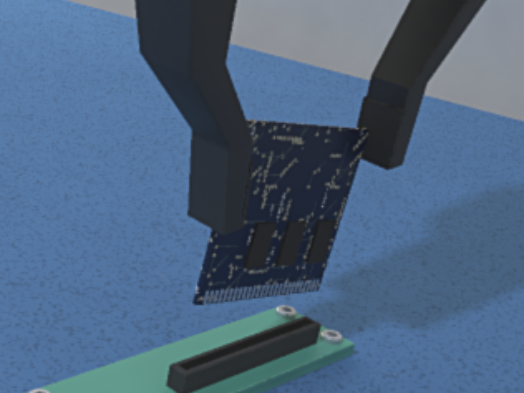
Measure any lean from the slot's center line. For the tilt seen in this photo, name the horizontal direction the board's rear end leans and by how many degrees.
Right, 3°
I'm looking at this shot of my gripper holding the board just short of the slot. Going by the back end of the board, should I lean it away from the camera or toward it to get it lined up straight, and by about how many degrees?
Toward the camera, 8°
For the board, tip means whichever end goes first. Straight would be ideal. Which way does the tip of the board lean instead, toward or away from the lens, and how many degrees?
Toward the lens, 8°
